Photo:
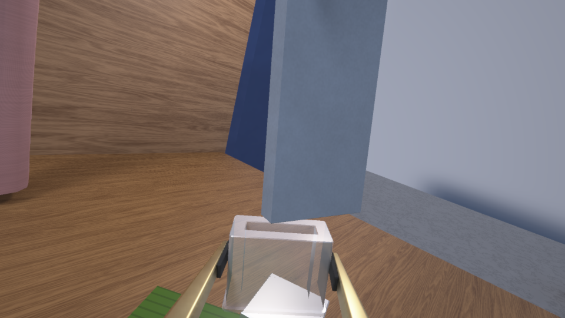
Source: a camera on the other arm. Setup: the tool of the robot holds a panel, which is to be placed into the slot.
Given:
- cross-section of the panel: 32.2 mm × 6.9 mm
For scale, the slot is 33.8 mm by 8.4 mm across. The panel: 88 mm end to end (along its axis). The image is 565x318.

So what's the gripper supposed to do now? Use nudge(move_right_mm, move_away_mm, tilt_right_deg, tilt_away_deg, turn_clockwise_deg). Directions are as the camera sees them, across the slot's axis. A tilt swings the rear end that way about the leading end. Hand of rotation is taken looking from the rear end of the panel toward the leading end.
nudge(-11.4, 40.5, 1, -4, 24)
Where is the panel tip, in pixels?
(313, 213)
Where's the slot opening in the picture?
(281, 227)
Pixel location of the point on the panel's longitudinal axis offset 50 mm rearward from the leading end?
(330, 44)
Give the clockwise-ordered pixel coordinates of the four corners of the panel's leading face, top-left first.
(261, 215), (346, 205), (360, 212), (270, 224)
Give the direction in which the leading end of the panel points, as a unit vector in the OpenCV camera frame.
[-0.08, 0.98, 0.16]
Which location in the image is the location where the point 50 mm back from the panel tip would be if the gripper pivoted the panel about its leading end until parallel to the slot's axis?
(335, 41)
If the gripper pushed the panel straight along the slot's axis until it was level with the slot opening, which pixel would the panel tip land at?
(303, 288)
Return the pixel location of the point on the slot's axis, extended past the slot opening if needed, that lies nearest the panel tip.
(286, 173)
